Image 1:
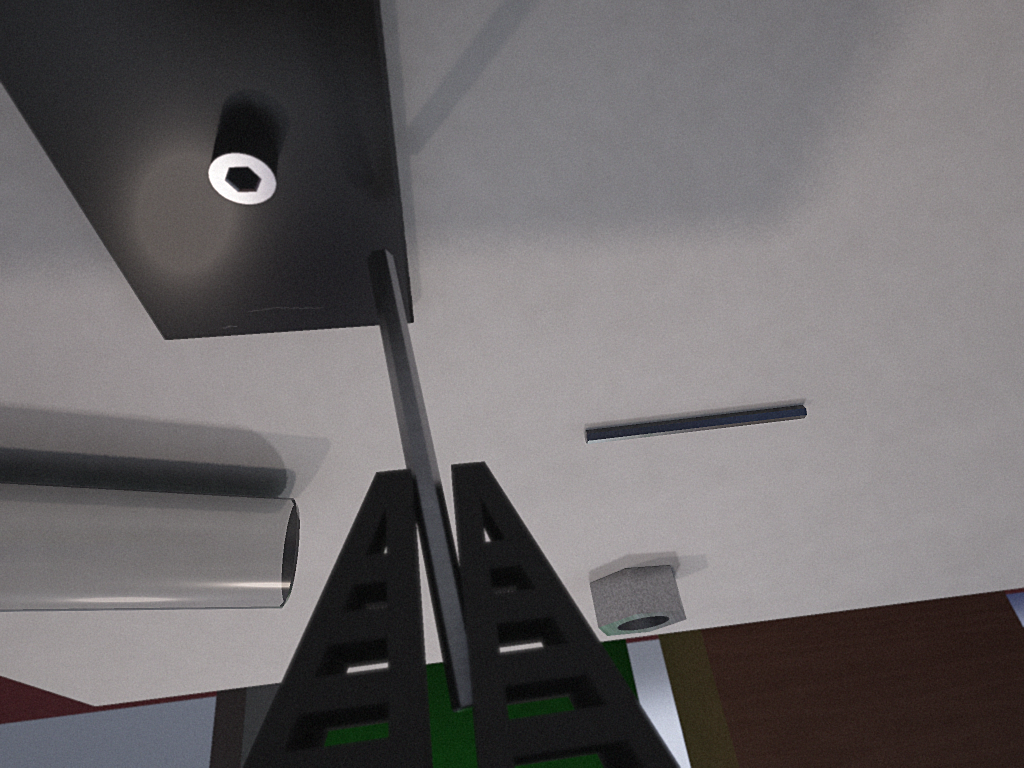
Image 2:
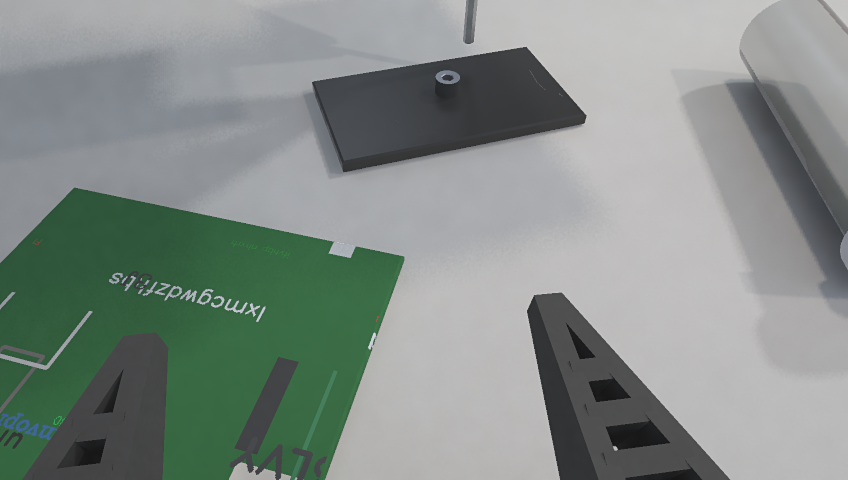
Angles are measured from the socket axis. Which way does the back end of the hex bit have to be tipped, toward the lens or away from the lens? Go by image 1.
Toward the lens

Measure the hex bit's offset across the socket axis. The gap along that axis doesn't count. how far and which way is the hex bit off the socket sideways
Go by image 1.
18.6 mm right

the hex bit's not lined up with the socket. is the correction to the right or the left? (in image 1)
to the left

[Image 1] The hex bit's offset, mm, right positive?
18.6 mm

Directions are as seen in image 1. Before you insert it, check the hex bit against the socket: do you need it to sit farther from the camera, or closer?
Closer

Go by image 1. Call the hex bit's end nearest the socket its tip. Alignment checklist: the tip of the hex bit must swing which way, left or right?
right
